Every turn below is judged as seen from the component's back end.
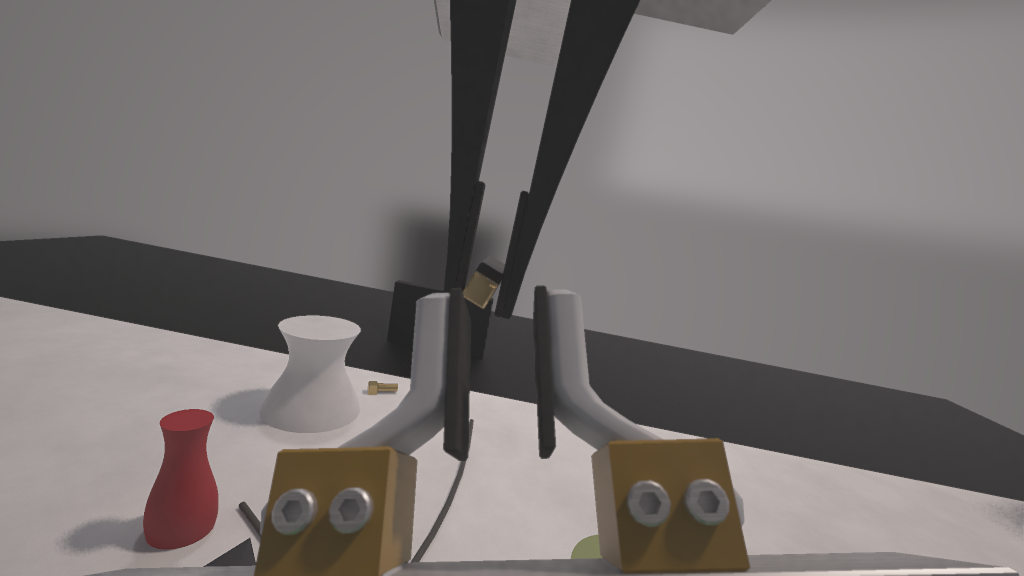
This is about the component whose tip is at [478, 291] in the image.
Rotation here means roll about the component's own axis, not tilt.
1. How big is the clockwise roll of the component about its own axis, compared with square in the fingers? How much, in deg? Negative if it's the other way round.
-19
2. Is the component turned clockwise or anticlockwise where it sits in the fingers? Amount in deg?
19 degrees anticlockwise
